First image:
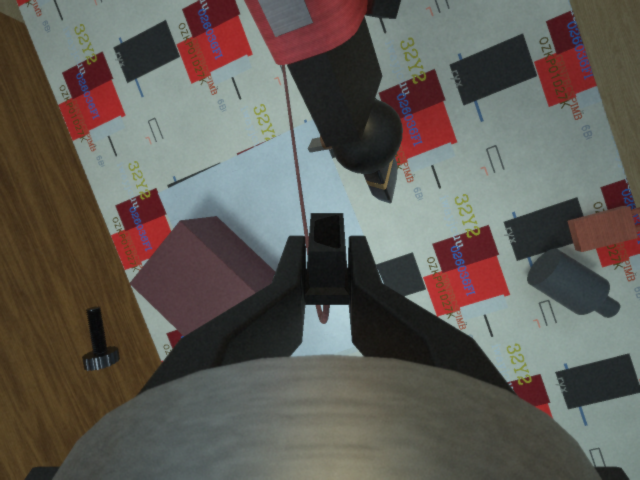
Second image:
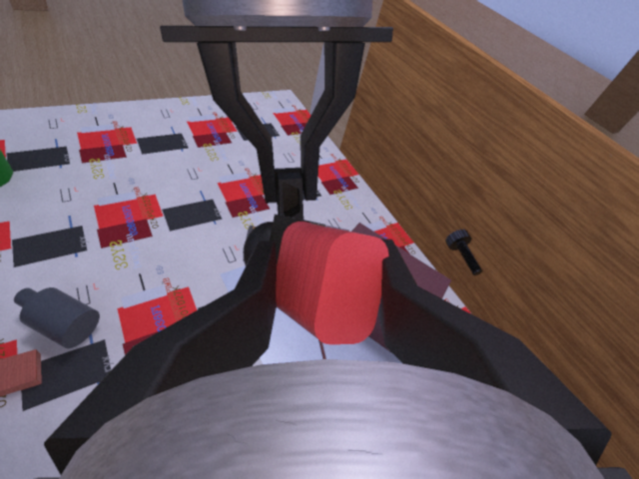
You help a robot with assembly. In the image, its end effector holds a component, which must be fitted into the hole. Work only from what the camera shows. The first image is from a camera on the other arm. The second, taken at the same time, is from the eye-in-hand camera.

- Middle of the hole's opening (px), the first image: (327, 230)
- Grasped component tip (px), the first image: (387, 190)
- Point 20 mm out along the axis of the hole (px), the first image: (327, 176)
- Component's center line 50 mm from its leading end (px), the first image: (338, 62)
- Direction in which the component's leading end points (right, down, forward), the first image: [0.39, 0.63, 0.67]
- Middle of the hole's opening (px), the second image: (291, 201)
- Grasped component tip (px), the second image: (250, 242)
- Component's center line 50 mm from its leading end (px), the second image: (293, 262)
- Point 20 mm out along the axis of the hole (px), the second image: (294, 213)
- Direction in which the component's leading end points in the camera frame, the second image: [-0.52, -0.14, 0.84]
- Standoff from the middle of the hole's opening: 4.7 mm
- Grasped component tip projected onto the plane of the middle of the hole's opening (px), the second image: (250, 239)
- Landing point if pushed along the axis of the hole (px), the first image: (385, 201)
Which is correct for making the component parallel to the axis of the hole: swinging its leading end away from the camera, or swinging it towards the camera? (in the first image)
Towards
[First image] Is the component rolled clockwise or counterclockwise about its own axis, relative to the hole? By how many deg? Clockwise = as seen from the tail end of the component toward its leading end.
Clockwise, 19 deg
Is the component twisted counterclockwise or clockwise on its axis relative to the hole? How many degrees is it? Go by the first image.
Clockwise, 19 deg
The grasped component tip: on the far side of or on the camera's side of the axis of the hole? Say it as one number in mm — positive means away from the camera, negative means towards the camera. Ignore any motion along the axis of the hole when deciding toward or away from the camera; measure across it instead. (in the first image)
21.6
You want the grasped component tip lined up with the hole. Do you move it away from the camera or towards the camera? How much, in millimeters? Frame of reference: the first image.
Towards, 21.6 mm
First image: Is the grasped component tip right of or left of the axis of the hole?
Right
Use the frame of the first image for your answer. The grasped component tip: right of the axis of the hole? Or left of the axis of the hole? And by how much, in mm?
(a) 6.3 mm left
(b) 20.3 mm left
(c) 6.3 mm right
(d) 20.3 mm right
d
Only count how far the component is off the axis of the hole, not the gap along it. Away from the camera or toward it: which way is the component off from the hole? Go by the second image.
away
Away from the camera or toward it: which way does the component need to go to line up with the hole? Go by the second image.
toward
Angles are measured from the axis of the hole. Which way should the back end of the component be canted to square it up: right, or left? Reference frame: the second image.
It should be canted left.
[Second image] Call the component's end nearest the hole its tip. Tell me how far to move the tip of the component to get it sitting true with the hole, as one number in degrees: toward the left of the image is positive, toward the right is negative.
-22°
